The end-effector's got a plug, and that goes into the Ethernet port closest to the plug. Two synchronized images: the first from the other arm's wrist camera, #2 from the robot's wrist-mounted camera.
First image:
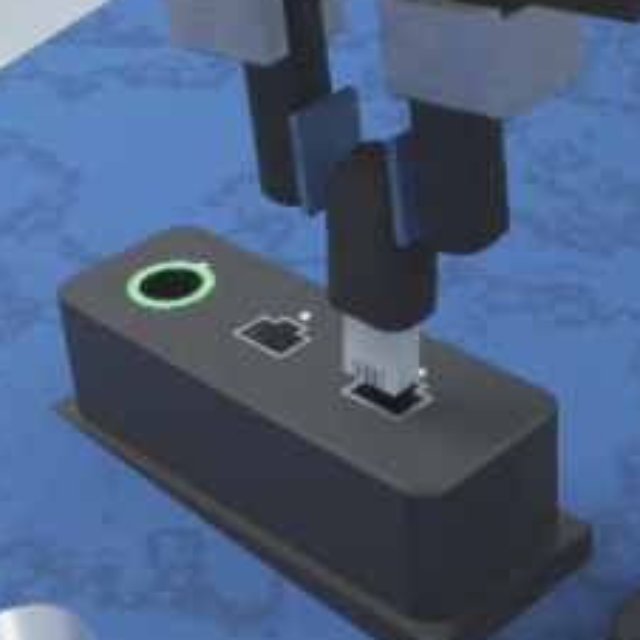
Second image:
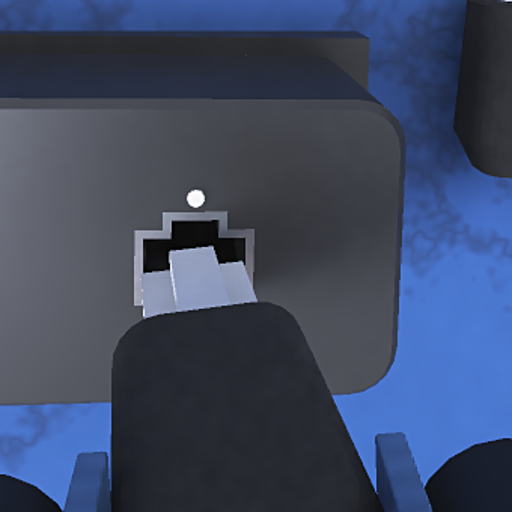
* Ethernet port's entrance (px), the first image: [387, 395]
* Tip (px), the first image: [381, 375]
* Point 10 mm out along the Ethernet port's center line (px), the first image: [383, 347]
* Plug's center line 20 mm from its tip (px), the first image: [381, 280]
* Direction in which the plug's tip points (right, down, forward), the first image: [-0.04, 0.85, 0.53]
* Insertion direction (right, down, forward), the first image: [0.02, 0.87, 0.50]
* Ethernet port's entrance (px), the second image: [194, 267]
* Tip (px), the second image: [193, 294]
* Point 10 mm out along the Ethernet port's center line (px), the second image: [197, 311]
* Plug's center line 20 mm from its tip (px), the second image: [217, 407]
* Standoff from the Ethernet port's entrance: 4.6 mm
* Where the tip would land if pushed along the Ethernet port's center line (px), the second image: [192, 274]
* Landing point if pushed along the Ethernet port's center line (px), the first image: [382, 396]

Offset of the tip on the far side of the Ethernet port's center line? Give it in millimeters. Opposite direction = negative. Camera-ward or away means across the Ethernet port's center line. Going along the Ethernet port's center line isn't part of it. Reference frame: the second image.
+0.9

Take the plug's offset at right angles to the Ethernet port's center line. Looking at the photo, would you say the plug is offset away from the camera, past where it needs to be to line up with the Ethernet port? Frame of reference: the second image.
Yes

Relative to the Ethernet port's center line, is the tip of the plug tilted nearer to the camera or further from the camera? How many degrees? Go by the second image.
0°

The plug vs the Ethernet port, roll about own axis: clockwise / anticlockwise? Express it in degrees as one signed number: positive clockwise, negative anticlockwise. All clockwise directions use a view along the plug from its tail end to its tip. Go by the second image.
-4

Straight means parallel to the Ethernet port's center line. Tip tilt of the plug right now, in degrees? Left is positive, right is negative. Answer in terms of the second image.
+4°

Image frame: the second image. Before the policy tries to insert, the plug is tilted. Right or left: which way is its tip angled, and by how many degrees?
Left, 4 degrees

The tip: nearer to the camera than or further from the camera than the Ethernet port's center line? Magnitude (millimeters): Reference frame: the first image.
Nearer, 0.5 mm

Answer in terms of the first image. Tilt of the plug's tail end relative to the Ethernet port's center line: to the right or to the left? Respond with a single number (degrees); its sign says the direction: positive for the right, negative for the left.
+3

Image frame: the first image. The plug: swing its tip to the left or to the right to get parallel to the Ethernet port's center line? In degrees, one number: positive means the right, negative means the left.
+3
